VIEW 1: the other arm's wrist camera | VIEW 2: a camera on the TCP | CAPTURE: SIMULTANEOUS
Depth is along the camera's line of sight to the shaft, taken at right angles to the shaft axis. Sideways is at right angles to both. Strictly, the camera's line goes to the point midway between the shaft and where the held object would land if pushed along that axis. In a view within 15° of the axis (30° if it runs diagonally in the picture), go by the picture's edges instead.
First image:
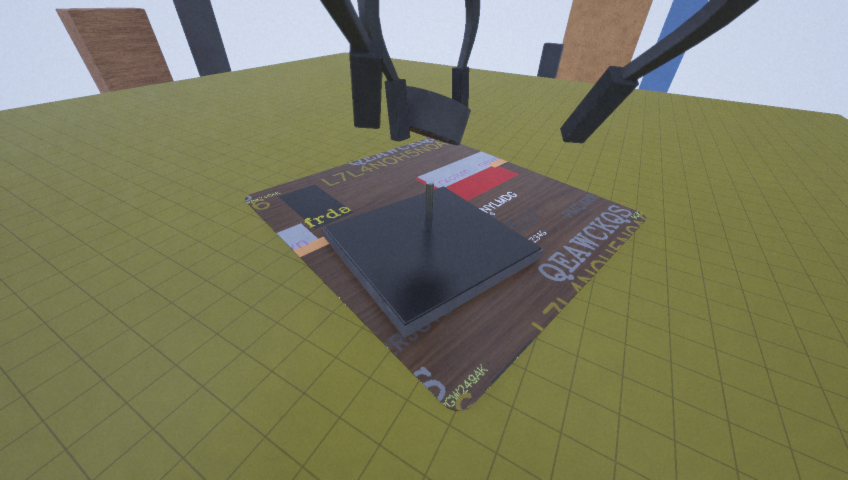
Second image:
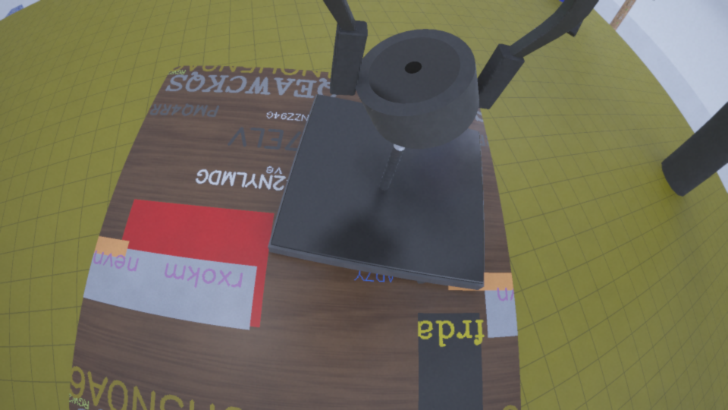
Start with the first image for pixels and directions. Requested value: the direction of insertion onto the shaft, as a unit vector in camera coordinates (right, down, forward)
[-0.03, 0.79, 0.61]
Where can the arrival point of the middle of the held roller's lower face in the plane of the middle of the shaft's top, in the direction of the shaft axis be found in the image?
[424, 181]
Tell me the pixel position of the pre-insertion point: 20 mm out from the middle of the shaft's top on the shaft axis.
[431, 153]
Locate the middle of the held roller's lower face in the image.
[426, 134]
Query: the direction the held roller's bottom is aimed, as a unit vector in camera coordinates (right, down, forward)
[-0.30, 0.92, 0.24]
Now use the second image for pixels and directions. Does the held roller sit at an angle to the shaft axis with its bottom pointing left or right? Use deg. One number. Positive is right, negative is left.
24
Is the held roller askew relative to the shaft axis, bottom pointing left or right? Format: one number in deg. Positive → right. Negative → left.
24
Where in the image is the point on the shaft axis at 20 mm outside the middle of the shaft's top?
[410, 117]
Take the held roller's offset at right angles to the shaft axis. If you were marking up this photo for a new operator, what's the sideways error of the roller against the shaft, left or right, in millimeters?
Right, 3.3 mm
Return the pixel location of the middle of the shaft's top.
[399, 145]
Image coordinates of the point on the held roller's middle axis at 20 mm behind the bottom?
[413, 69]
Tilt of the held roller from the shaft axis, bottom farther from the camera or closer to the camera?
Farther
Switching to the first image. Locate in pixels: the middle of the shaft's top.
[430, 181]
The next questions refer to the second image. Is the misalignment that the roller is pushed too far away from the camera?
No
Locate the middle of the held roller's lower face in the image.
[424, 103]
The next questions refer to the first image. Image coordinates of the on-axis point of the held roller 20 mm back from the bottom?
[435, 101]
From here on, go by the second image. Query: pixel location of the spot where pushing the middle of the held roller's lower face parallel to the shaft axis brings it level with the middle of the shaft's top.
[405, 150]
